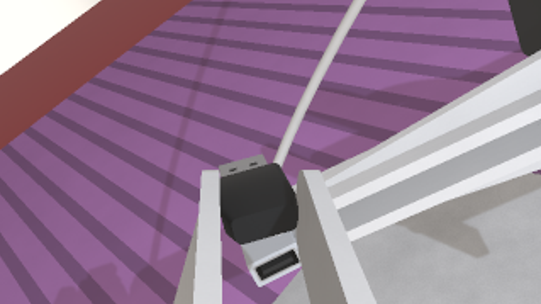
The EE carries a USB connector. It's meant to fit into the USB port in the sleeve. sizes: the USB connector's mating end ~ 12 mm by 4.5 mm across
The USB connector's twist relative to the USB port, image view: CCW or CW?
CW

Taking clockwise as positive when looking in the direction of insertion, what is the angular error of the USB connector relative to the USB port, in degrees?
12°

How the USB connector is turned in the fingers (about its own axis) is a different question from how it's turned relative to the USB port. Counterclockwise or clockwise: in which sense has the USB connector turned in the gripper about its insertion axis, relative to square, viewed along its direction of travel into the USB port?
Counterclockwise

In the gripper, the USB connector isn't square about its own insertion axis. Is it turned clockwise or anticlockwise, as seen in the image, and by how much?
anticlockwise, 14°

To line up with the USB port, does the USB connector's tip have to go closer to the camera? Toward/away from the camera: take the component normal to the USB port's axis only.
No

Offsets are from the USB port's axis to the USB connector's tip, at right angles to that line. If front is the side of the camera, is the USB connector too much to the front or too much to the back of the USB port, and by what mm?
Too much to the front, 31.8 mm.
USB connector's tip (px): [242, 167]
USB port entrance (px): [277, 265]
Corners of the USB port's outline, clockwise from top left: [254, 268], [293, 248], [299, 261], [261, 280]
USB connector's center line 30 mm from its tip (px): [260, 214]
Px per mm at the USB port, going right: 3.5
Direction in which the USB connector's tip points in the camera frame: [-0.17, -0.45, 0.87]

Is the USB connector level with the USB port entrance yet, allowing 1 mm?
Yes
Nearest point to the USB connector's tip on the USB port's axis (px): [277, 265]
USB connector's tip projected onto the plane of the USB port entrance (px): [242, 167]
